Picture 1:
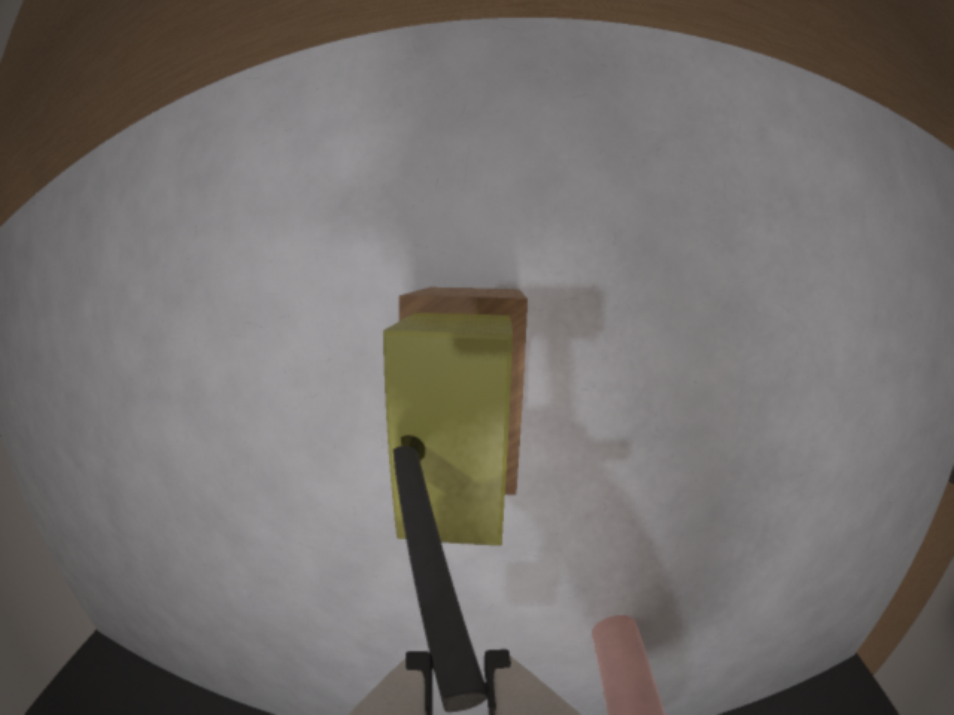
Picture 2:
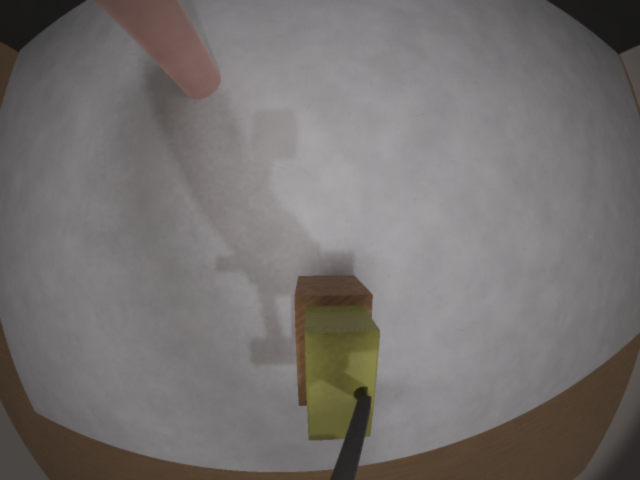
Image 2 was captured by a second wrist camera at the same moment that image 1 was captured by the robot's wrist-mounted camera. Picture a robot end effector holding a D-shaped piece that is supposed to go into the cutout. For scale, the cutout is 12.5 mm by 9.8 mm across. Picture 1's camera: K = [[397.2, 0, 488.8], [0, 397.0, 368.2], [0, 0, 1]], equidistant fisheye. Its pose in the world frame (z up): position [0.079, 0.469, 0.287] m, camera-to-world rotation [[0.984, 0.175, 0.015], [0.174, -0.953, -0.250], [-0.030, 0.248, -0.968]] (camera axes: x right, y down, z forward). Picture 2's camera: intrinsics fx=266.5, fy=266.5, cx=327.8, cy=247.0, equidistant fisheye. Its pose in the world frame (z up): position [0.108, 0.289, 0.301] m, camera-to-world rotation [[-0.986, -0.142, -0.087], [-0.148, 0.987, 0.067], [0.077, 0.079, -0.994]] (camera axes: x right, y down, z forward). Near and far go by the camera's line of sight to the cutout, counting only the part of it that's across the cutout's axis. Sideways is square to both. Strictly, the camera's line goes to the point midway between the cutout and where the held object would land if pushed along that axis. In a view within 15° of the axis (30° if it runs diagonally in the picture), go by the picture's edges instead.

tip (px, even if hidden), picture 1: (402, 458)
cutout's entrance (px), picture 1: (410, 449)
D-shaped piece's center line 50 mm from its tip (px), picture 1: (423, 559)
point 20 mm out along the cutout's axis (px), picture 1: (398, 474)
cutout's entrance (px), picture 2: (362, 393)
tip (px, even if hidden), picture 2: (366, 402)
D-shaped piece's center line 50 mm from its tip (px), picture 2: (354, 448)
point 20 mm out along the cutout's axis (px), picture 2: (368, 411)
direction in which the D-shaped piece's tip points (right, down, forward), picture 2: [0.24, 0.05, 0.97]
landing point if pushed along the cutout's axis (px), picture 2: (363, 394)
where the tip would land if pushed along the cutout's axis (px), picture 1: (408, 447)

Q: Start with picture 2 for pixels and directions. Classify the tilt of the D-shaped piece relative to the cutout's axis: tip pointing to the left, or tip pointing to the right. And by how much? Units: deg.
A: right, 15°

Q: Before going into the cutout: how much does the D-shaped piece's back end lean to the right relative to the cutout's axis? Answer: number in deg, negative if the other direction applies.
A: -15

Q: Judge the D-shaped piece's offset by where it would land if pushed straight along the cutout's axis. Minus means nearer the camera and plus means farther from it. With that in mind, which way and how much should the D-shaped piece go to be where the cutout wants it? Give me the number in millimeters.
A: -1.0 mm

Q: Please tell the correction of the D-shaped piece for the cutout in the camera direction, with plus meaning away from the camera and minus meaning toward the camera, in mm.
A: -1.0 mm

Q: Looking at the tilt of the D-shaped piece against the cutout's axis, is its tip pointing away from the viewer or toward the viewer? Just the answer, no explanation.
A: away

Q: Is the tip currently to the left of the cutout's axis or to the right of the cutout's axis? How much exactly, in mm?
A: right, 0.5 mm
